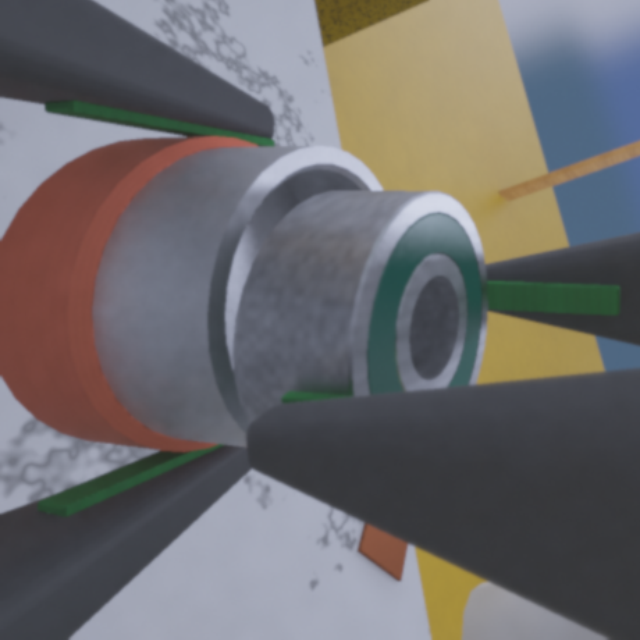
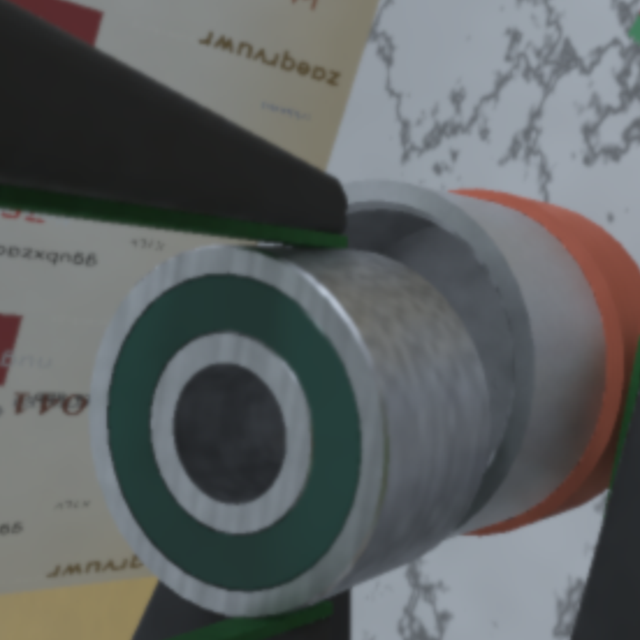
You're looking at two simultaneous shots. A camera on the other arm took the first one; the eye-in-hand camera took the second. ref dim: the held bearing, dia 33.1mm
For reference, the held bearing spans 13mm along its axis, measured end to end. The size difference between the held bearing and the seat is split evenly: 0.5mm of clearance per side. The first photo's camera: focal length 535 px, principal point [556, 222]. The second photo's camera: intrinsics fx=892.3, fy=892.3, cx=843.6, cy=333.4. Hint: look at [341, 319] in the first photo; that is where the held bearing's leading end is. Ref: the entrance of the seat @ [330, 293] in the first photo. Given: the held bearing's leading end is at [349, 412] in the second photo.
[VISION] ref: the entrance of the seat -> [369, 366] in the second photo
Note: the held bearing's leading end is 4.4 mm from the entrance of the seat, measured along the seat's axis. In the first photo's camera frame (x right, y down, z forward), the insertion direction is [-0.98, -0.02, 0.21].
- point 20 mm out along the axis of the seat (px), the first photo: [468, 300]
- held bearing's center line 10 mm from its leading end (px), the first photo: [411, 324]
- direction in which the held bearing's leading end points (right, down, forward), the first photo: [-0.96, -0.02, 0.26]
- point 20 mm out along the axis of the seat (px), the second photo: [191, 375]
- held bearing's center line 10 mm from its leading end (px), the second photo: [263, 427]
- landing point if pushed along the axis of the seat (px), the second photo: [381, 408]
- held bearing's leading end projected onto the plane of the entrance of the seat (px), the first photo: [311, 317]

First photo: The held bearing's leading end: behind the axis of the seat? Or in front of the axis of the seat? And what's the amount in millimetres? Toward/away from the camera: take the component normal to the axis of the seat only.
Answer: in front, 3.4 mm

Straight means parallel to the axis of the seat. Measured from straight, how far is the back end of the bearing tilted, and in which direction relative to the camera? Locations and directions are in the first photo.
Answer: 3°, toward the camera

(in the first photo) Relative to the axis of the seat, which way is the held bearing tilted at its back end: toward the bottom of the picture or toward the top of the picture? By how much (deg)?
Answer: down, 1°
